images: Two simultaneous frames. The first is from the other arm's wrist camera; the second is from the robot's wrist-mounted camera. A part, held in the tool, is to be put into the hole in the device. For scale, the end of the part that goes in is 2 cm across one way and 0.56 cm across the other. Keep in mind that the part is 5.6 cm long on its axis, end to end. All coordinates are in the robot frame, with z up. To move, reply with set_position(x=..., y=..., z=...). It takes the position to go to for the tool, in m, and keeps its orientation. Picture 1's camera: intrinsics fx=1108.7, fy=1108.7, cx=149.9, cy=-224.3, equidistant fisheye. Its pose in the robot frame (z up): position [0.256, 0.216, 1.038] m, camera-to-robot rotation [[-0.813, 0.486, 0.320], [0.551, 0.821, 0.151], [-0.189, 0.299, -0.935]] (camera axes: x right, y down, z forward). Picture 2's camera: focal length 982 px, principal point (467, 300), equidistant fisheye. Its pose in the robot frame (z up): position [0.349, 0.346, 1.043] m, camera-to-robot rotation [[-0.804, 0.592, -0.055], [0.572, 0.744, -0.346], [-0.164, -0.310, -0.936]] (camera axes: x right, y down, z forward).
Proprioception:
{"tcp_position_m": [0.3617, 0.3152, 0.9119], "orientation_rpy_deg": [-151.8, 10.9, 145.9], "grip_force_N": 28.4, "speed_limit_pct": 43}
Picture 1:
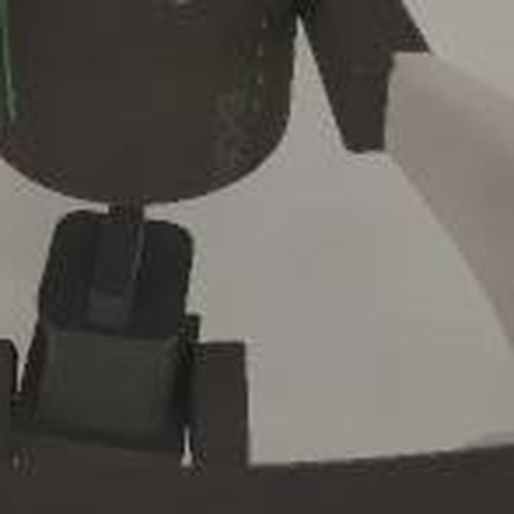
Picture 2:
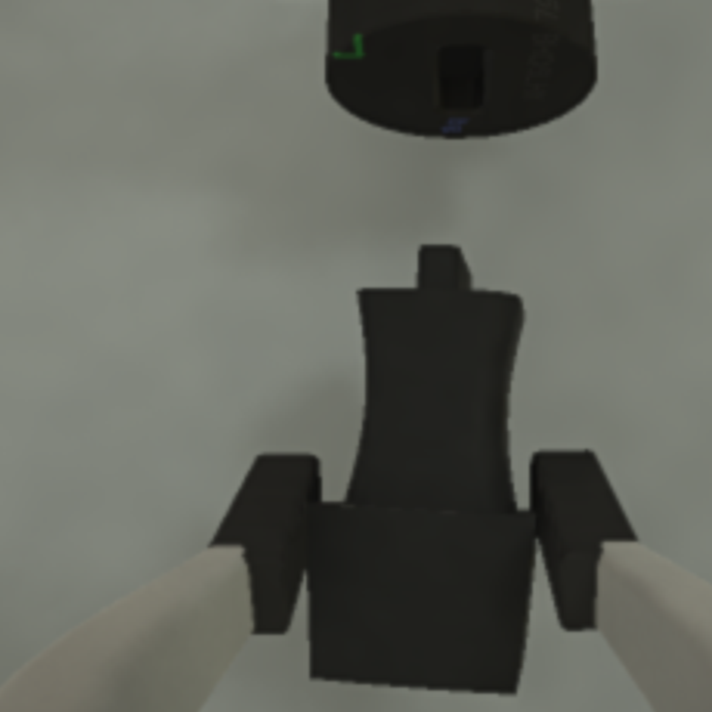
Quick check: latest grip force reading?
28.4 N

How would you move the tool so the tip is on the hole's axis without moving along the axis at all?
set_position(x=0.3596, y=0.3167, z=0.9119)
